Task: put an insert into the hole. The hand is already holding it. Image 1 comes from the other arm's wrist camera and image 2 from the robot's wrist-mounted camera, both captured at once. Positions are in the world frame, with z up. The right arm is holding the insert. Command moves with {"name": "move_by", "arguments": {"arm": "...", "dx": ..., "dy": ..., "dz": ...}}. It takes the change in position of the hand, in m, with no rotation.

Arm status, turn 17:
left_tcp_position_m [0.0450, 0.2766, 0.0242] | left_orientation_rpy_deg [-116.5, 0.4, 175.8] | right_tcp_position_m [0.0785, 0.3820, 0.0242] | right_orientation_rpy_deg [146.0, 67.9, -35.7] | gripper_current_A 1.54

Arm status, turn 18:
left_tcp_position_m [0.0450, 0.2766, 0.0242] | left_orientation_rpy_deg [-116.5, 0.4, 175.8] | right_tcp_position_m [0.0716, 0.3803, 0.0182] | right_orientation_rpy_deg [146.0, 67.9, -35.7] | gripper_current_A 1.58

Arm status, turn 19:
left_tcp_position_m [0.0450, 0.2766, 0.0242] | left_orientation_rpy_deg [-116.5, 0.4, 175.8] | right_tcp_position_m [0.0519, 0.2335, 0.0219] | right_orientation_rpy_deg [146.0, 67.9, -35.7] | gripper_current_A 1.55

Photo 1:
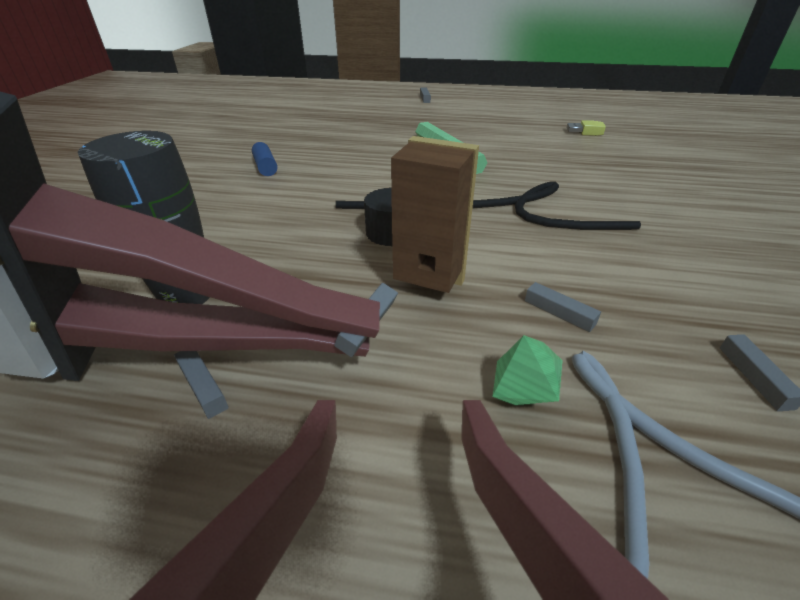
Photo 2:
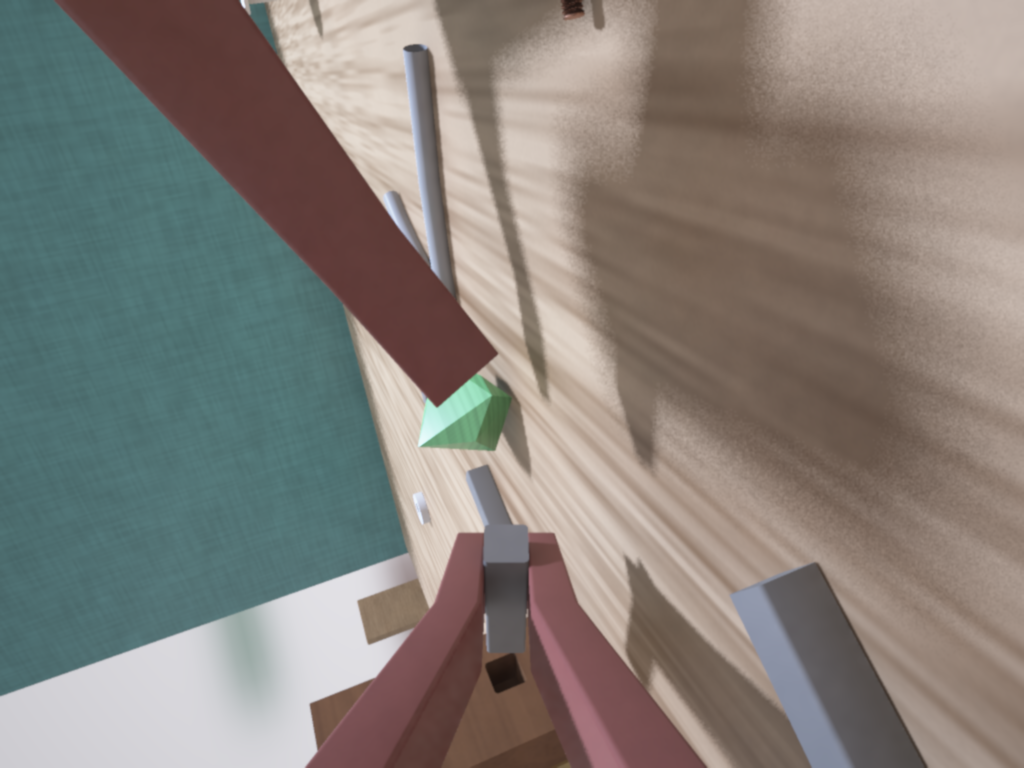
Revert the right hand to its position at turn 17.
{"name": "move_by", "arguments": {"arm": "right", "dx": 0.0266, "dy": 0.1485, "dz": 0.0023}}

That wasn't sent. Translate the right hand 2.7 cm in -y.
{"name": "move_by", "arguments": {"arm": "right", "dx": 0.0000, "dy": -0.0270, "dz": 0.0000}}
